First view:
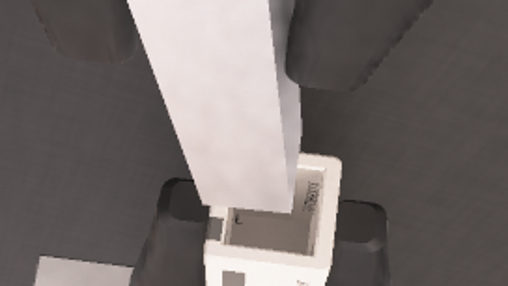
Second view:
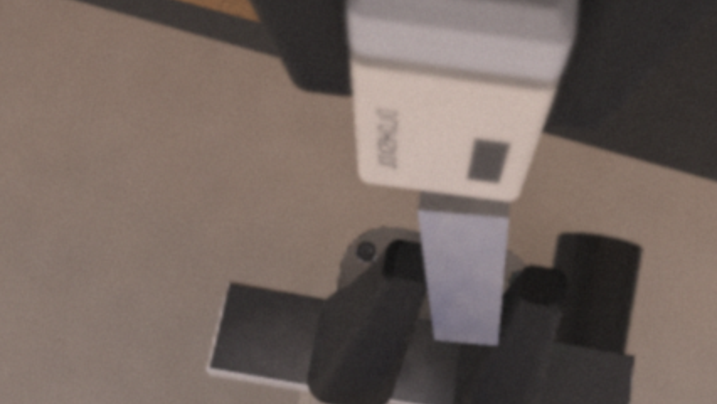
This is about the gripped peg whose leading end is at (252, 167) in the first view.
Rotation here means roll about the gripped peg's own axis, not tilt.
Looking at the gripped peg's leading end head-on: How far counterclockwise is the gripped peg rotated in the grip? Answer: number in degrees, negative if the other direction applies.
2

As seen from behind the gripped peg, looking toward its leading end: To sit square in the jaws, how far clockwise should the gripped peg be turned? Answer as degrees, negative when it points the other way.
-2

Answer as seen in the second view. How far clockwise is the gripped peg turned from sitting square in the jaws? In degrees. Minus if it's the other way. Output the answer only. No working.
-2
